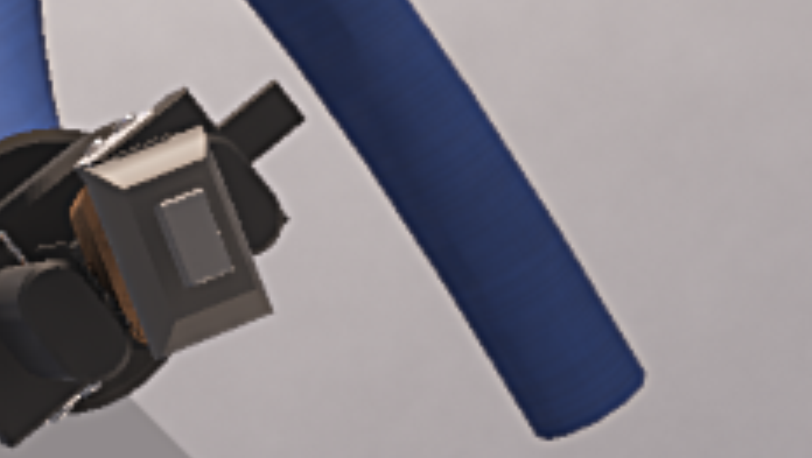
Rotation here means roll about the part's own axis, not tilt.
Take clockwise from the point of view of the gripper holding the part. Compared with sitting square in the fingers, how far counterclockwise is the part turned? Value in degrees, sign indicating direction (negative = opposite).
17.7
